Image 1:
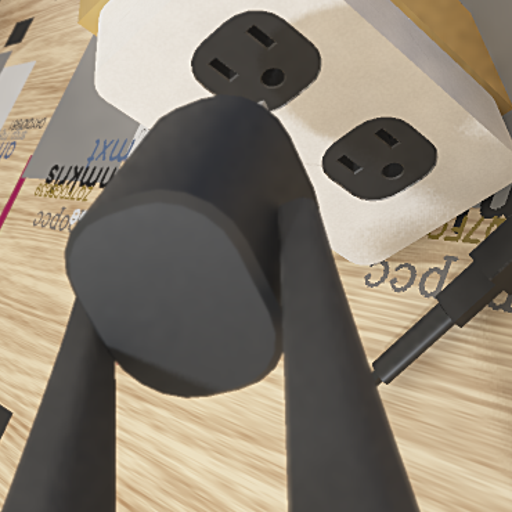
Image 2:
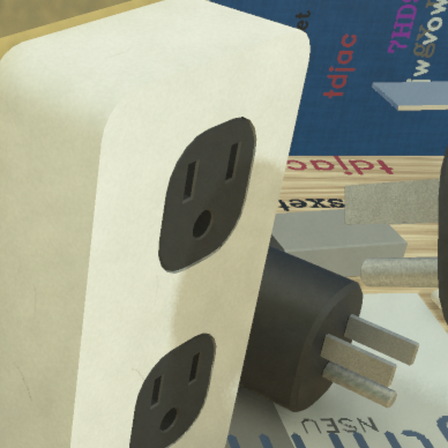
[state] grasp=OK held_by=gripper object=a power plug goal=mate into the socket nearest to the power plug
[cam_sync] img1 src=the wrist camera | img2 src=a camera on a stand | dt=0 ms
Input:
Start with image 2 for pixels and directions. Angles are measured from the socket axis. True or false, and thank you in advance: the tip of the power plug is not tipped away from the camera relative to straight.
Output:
False
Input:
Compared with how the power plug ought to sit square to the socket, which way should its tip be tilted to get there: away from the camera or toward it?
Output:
Toward it
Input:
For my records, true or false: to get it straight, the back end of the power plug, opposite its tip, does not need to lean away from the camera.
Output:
False
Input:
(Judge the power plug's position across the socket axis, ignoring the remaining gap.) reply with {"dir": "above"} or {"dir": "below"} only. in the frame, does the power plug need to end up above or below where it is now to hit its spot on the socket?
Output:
{"dir": "below"}
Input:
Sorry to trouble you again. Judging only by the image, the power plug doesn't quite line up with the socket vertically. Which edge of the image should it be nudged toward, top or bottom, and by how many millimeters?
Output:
Bottom, 5 mm
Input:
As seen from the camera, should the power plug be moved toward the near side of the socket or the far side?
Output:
far
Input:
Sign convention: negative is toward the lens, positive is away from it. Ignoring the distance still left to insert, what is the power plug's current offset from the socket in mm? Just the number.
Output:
-3
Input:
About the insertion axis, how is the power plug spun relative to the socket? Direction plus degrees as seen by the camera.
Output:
CW 18.1°
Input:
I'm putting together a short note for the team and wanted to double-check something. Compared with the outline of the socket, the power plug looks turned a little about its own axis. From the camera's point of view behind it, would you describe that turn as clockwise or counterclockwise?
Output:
Clockwise
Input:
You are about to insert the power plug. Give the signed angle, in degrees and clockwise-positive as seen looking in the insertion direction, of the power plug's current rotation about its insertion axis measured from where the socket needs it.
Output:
+18.1°
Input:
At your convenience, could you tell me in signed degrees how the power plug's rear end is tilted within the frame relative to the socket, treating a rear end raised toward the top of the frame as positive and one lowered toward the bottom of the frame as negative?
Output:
+22.3°
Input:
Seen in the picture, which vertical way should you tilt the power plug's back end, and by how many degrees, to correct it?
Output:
Down, 22.3°
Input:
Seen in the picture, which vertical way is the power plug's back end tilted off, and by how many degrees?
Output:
Up, 22.3°
